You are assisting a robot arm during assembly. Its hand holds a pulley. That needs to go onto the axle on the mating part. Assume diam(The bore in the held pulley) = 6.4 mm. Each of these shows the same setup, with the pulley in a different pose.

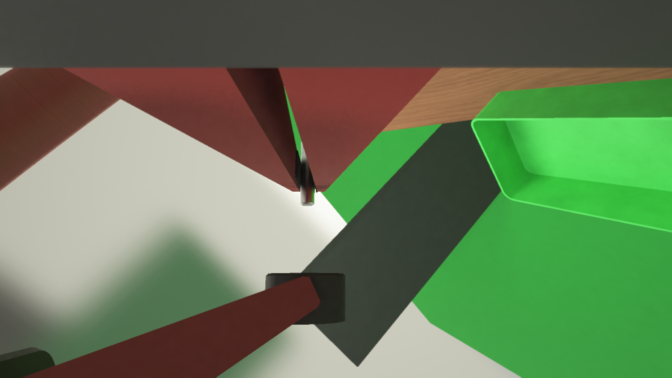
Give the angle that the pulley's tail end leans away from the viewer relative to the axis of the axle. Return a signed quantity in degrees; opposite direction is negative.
0
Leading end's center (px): (305, 273)
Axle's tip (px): (307, 205)
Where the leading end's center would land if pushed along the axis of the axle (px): (307, 205)
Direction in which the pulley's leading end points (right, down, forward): [0.00, -0.97, 0.24]

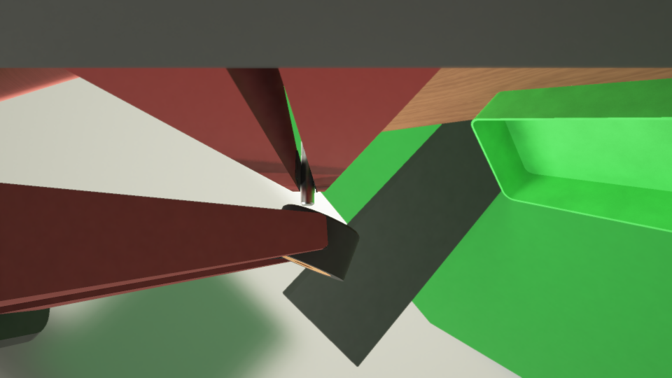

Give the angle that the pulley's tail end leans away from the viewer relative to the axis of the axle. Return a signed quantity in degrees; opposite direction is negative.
-1
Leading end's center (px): (321, 221)
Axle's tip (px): (307, 205)
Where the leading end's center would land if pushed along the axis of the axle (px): (322, 198)
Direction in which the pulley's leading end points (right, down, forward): [0.37, -0.89, 0.27]

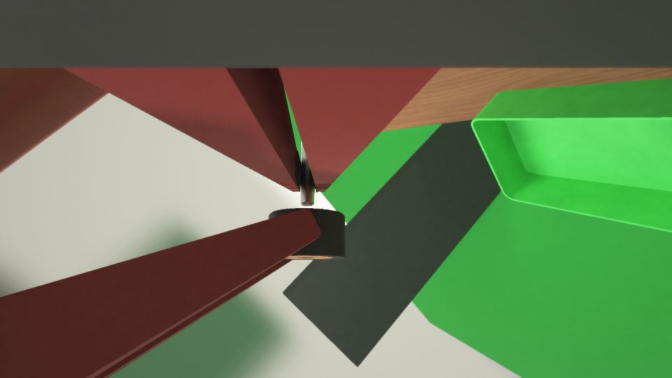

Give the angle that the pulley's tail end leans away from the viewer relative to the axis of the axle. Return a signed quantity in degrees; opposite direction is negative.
0
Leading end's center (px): (307, 214)
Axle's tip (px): (307, 205)
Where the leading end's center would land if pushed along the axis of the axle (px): (307, 205)
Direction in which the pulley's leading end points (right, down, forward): [0.00, -0.97, 0.24]

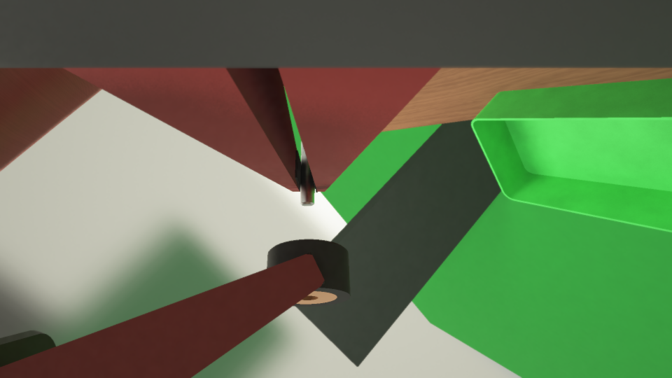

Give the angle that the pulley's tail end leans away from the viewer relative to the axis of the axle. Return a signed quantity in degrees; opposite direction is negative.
-15
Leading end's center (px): (308, 252)
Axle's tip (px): (307, 205)
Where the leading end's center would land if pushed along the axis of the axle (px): (309, 203)
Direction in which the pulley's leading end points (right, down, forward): [-0.03, -0.88, 0.48]

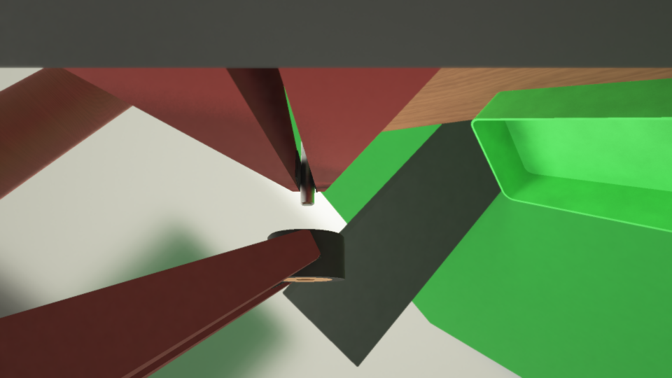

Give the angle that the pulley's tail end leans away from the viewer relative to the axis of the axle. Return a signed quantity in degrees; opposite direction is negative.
-4
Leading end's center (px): (306, 236)
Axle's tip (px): (307, 205)
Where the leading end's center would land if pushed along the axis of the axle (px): (306, 206)
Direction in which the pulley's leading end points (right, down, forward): [-0.01, -0.95, 0.31]

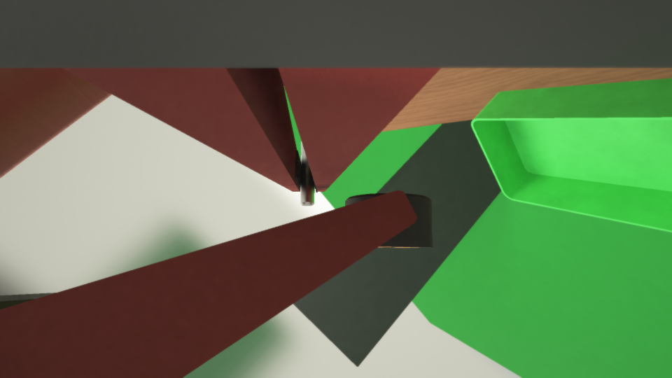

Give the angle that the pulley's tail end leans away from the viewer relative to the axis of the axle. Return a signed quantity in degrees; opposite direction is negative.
4
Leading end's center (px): (387, 199)
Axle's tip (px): (307, 205)
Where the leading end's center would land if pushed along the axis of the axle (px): (387, 195)
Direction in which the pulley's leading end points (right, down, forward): [0.01, -0.99, 0.17]

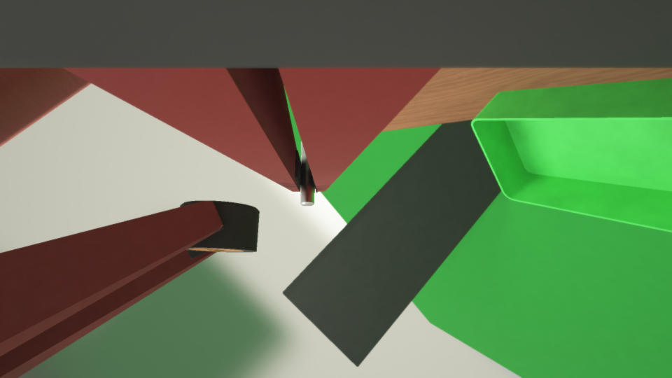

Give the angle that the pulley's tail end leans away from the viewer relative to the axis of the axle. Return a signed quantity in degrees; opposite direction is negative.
1
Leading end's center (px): (221, 207)
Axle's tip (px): (307, 205)
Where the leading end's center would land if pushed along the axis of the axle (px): (221, 204)
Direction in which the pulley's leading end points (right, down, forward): [0.02, -0.97, 0.22]

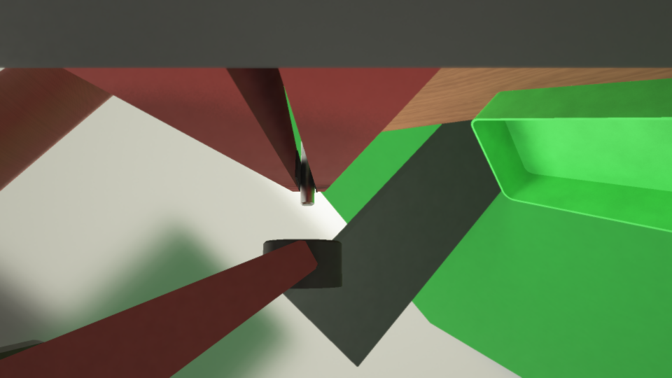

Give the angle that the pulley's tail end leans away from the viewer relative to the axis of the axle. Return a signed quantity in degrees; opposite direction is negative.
2
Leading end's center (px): (303, 241)
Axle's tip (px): (307, 205)
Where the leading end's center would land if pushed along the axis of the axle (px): (303, 204)
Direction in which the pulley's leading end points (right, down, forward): [0.00, -0.98, 0.21]
